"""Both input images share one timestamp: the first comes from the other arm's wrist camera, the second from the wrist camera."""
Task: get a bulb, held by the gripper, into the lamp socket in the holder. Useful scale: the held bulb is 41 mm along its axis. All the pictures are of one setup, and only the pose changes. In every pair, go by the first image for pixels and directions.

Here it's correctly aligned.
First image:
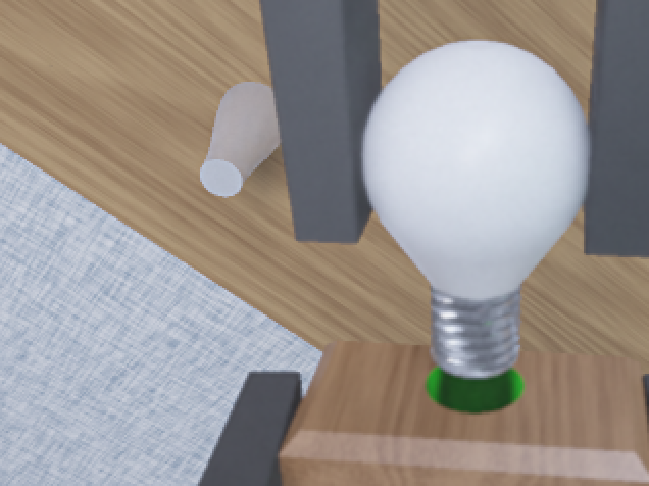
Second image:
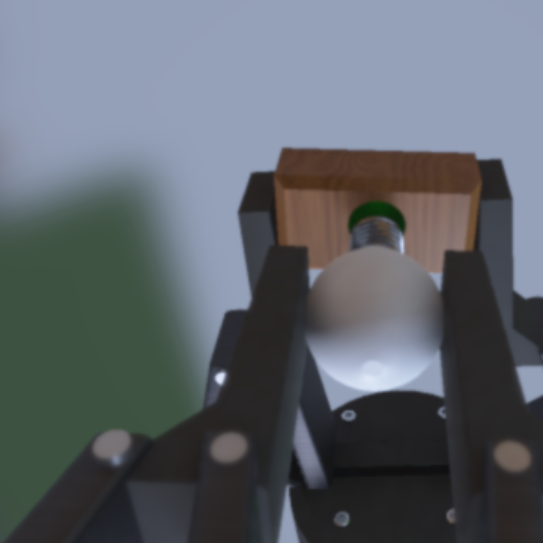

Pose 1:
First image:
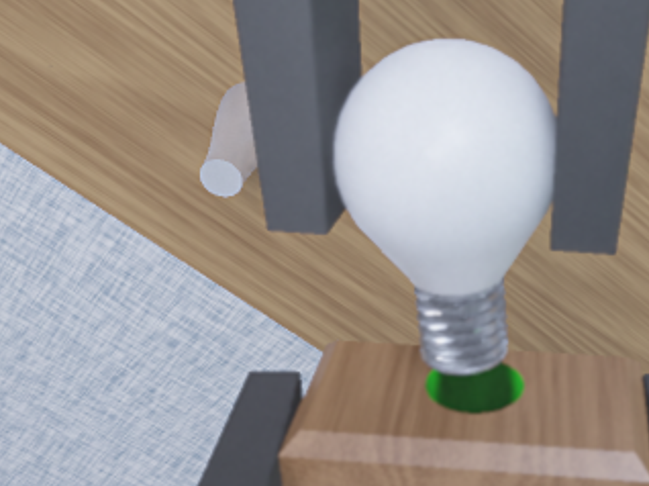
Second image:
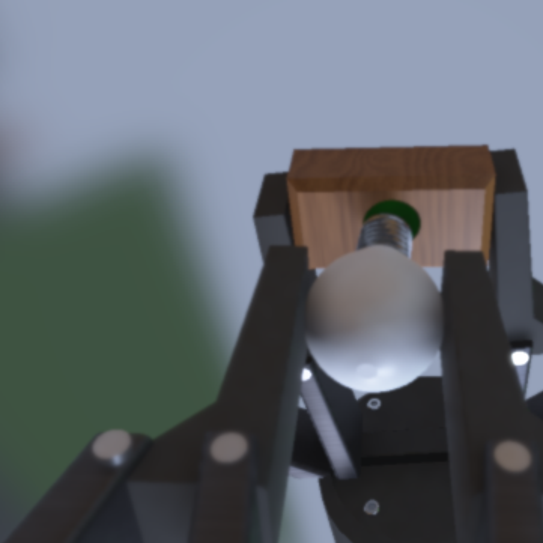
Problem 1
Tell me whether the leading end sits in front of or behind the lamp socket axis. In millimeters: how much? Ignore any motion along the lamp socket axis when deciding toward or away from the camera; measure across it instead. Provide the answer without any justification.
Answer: 0.6 mm behind

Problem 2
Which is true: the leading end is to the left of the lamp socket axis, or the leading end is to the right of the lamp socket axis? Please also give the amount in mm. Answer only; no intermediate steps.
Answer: 1.4 mm left
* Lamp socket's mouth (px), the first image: [474, 384]
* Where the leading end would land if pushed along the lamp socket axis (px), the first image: [464, 381]
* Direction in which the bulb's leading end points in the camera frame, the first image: [0.08, 0.87, 0.48]
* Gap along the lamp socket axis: 4.8 mm
